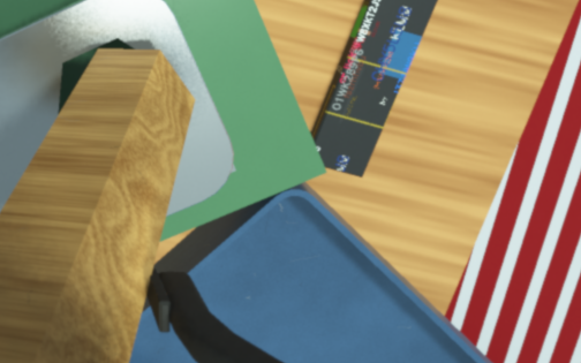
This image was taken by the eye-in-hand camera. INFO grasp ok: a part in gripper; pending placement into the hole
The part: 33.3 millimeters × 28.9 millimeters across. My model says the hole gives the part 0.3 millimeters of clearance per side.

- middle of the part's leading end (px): (133, 97)
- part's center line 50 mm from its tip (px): (86, 208)
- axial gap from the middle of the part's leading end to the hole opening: 7.9 mm
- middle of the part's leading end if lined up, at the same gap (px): (114, 105)
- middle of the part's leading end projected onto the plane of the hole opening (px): (130, 88)
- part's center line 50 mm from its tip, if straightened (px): (159, 181)

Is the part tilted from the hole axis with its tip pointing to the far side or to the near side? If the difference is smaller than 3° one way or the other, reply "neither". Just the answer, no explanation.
near side

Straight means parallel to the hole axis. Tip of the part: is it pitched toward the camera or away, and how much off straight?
Toward, 4°

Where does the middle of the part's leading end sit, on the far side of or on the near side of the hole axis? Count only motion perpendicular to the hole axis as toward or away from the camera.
near side

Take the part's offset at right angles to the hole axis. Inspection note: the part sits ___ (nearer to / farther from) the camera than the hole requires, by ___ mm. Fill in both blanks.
Nearer to, 0.6 mm

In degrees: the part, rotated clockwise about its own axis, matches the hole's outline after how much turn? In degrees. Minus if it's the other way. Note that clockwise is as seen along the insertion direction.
-19

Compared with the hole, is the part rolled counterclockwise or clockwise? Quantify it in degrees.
clockwise, 19°
